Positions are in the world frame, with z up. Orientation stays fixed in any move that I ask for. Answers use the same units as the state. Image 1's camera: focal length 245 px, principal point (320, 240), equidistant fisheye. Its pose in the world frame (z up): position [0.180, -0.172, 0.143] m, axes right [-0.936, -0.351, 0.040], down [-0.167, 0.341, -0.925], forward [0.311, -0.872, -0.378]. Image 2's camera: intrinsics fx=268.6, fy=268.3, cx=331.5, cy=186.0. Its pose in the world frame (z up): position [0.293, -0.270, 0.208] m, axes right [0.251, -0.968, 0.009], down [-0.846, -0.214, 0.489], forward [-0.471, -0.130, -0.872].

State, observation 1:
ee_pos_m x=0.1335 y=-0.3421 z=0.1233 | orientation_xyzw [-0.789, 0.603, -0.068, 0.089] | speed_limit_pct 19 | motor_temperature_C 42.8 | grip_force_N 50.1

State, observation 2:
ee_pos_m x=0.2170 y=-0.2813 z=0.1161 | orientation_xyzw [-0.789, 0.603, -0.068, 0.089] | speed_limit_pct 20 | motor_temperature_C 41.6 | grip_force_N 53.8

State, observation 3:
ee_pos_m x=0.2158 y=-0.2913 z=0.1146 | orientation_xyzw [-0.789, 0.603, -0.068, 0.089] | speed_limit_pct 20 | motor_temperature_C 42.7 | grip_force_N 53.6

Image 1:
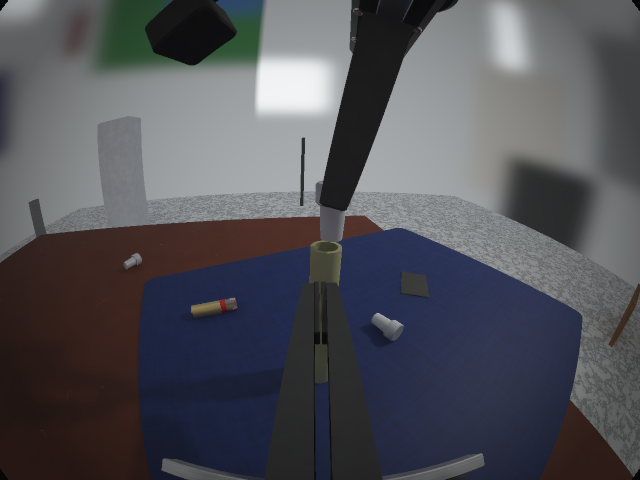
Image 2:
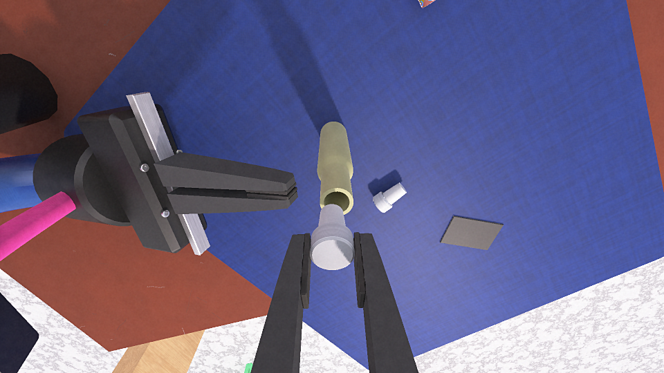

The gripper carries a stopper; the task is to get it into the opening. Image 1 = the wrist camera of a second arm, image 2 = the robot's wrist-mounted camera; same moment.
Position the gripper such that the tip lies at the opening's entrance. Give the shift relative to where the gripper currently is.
x=0.0032 y=-0.0019 z=-0.0065
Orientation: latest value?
[-0.789, 0.603, -0.068, 0.089]
